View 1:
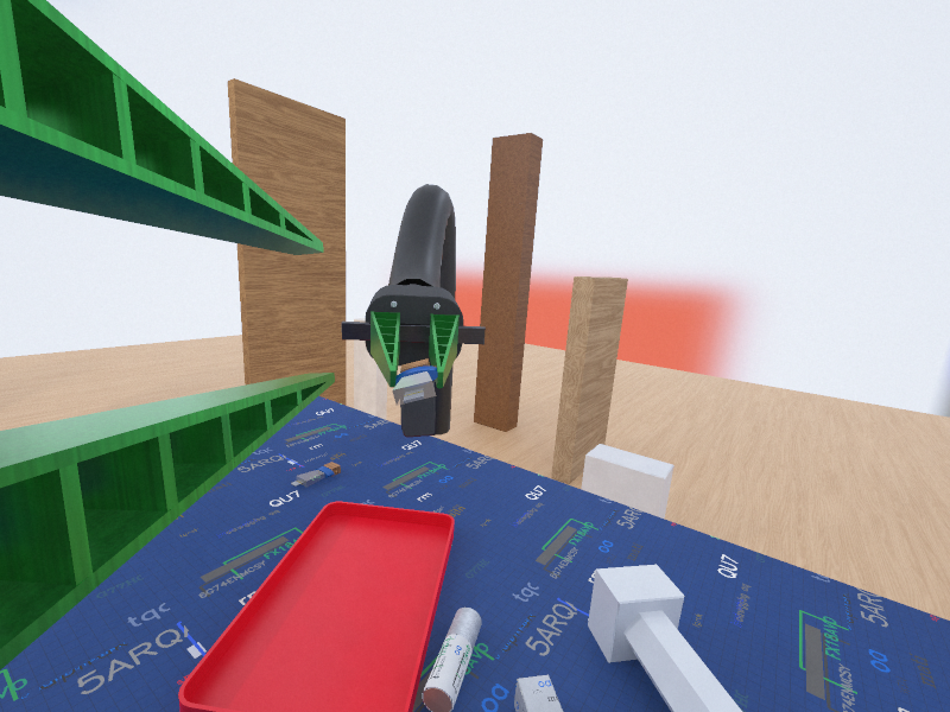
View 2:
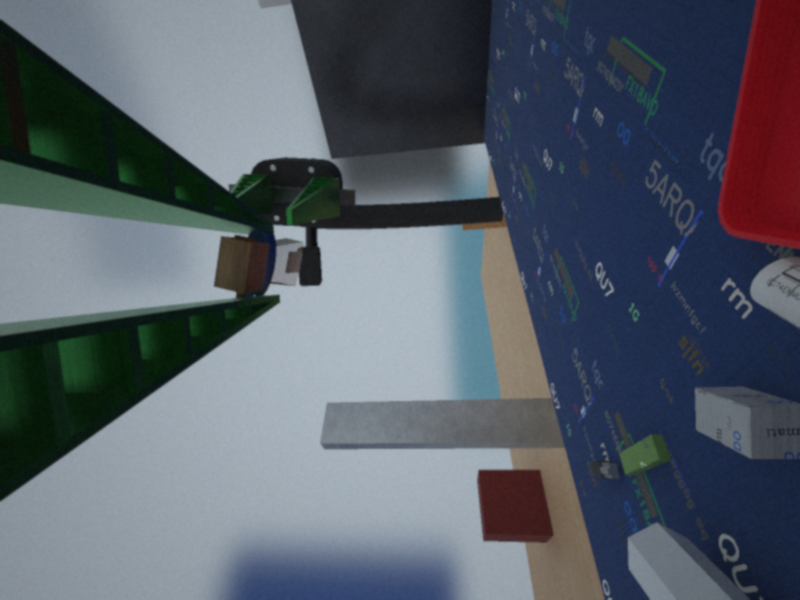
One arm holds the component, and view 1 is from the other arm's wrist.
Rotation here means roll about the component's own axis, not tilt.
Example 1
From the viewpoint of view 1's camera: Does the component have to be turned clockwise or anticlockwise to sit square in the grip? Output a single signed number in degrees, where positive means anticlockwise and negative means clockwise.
-16
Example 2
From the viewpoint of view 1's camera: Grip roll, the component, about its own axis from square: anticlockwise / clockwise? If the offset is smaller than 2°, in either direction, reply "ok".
Anticlockwise
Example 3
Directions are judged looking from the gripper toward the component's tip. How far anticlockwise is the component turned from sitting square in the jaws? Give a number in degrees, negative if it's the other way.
-16
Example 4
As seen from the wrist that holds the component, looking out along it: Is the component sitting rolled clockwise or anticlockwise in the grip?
Clockwise
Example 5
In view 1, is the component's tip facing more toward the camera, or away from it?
Toward
